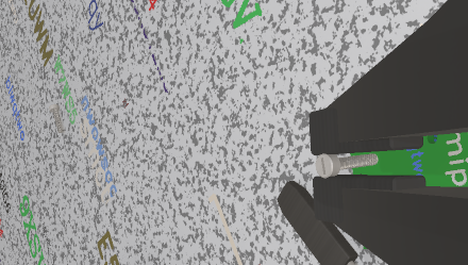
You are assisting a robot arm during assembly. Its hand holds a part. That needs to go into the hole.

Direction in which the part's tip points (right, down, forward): [0.68, -0.07, 0.73]
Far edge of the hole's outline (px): [427, 138]
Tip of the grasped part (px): [373, 159]
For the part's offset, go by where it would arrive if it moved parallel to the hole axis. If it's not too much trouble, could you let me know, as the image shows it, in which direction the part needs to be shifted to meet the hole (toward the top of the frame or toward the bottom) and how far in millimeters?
Toward the top of the frame, 4.9 mm
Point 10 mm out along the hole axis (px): [411, 138]
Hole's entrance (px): [432, 138]
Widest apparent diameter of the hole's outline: 12 px
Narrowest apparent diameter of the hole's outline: 10 px
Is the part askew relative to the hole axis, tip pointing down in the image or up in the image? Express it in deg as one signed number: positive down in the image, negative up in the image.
-2.4
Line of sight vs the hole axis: 33.6 deg
